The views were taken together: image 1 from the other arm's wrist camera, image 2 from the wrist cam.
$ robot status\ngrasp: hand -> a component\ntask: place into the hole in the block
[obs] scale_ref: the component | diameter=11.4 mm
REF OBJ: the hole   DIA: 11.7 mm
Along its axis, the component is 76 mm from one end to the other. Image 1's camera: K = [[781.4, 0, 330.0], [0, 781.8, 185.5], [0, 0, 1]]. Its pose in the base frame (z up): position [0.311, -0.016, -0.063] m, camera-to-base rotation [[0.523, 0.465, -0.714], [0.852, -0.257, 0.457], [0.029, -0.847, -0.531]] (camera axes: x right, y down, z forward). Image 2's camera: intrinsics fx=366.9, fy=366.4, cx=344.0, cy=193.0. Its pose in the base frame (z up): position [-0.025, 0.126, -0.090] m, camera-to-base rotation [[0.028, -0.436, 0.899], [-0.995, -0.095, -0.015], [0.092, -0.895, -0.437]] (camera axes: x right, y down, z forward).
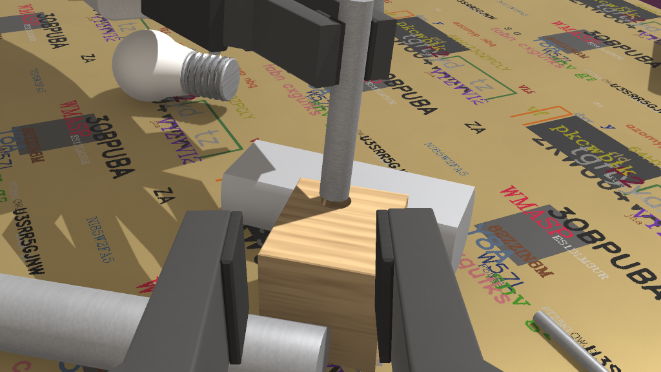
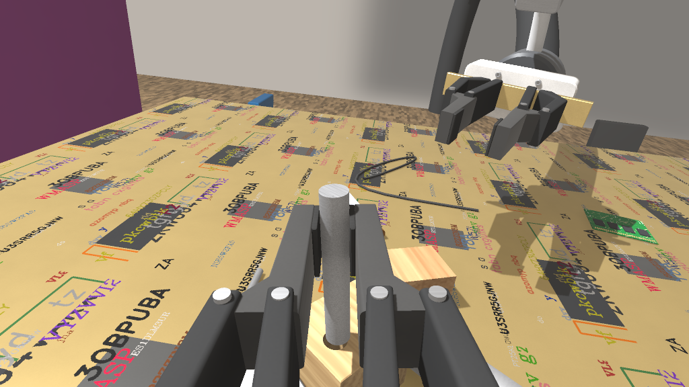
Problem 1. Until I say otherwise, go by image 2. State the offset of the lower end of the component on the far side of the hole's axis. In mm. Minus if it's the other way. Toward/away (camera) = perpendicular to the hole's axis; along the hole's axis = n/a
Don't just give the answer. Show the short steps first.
Image 2: tip at [337, 335], hole at [335, 339]
Image 1: tip at [334, 194], hole at [336, 200]
Let g be the gap along the axis, d the offset away from image 2's camera, and s the offset to the right in image 2
s ≈ 1.0 mm
In image 2 it looks 2.1 mm out along the axis: 0.67 g + 0.74 d = 2.1
In image 1 it looks 2.4 mm out along the axis: 0.84 g - 0.47 d - 0.28 s = 2.4
Solving: g = 3.2 mm, d = 0.0 mm
Answer: 0.0

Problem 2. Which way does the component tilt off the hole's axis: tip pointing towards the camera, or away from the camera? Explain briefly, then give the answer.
If it were straight, the component would be seen about 43° from end-on
It's seen about 41° from end-on
Its rear end leans 43 - 41 = 2° towards the camera, so its tip points away from the camera
Answer: Away

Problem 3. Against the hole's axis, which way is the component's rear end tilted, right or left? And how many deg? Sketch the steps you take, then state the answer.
Tip at [337, 335]
50 mm back along its center line: [335, 247]
If it were straight, that would be at [348, 246]
The difference has a component of 12.6 px left
At about 2.47 px/mm, that's 12.6 / 2.47 = 5.1 mm
Its rear end leans asin(5.1 / 50) = 6° that way, so its tip points right
Answer: 6 degrees left
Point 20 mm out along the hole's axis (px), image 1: [337, 155]
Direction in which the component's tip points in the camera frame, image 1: [-0.10, 0.88, 0.46]
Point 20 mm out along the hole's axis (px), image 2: [338, 307]
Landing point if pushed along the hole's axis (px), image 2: [337, 340]
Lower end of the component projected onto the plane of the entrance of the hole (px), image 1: [333, 201]

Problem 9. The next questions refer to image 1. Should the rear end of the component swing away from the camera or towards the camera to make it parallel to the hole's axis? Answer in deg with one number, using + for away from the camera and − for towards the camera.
-5

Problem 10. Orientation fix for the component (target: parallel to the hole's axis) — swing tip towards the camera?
No
